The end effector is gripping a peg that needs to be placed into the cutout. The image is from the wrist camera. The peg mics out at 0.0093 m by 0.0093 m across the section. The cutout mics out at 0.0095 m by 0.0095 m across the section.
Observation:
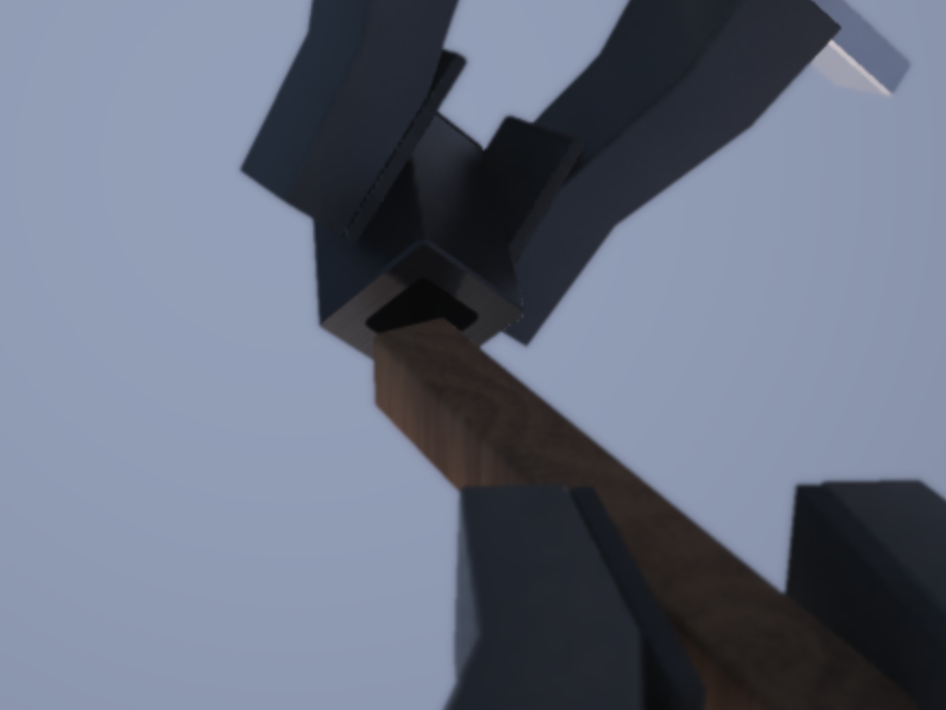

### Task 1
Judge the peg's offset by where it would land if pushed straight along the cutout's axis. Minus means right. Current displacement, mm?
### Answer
2.2 mm
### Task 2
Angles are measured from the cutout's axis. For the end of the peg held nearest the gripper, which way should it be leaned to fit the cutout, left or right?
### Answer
left
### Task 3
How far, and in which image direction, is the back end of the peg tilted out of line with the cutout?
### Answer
25° to the right
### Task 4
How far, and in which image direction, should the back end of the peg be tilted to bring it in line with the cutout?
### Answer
25° to the left
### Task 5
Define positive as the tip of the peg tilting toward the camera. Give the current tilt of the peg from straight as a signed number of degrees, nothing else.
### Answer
-15
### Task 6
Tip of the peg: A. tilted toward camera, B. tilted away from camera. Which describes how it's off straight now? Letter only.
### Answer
B
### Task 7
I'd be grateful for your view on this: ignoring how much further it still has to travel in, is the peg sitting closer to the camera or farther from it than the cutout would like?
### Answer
farther
